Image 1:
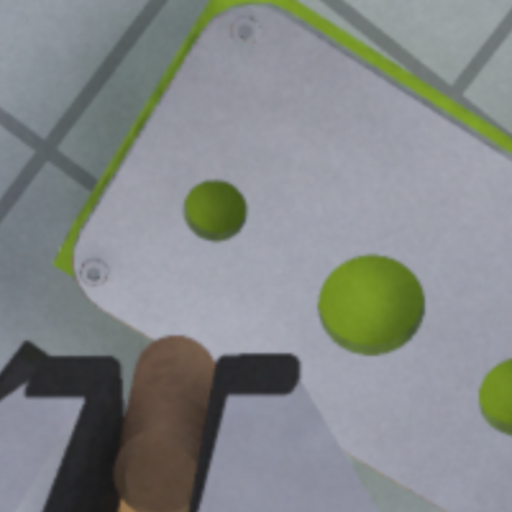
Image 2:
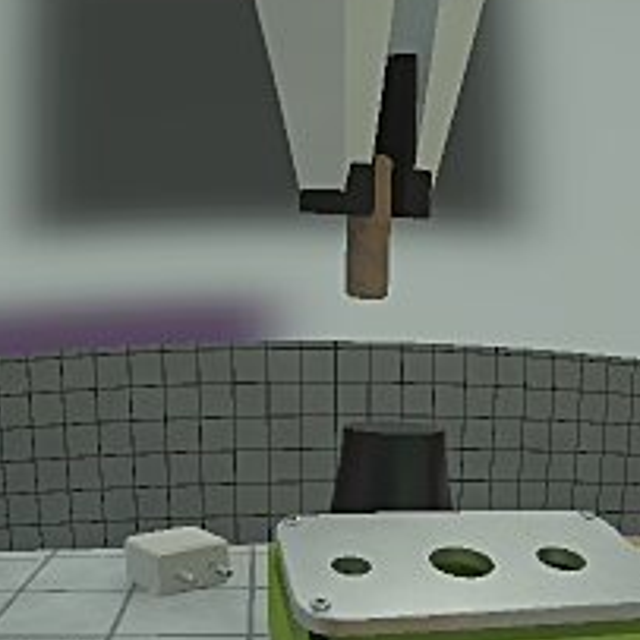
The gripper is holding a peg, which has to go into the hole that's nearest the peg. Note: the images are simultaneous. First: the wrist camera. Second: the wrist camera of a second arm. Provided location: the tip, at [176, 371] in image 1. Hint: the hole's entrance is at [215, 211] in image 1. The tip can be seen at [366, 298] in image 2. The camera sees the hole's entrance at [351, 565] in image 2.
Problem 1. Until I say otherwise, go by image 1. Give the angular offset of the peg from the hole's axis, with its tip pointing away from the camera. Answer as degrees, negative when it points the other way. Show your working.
If it were straight, the peg would be seen about 23° from end-on
It's seen about 19° from end-on
Its tail end leans 23 - 19 = 4° towards the camera, so its tip points away from the camera
Final answer: 4

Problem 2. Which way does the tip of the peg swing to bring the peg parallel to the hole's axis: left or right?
right

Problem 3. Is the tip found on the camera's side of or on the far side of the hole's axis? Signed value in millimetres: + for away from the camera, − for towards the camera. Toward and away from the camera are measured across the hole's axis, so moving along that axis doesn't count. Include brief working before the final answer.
Image 1: tip at [176, 371], hole at [215, 211]
Image 2: tip at [366, 298], hole at [351, 565]
Let g be the gap along the axis, d the offset away from image 1's camera, and s the offset to the right in image 1
s ≈ 0.0 mm
In image 1 it looks 19.5 mm out along the axis: 0.29 g + 0.96 d = 19.5
In image 2 it looks 60.0 mm out along the axis: 0.89 g - 0.39 d + 0.24 s = 60.0
Solving: g = 67.4 mm, d = 0.0 mm
Final answer: 0.0
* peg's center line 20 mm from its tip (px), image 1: [168, 431]
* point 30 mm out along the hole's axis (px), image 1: [200, 270]
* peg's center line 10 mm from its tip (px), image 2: [367, 254]
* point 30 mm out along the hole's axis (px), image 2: [358, 454]
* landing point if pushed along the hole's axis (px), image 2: [351, 565]
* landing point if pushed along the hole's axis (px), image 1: [215, 210]
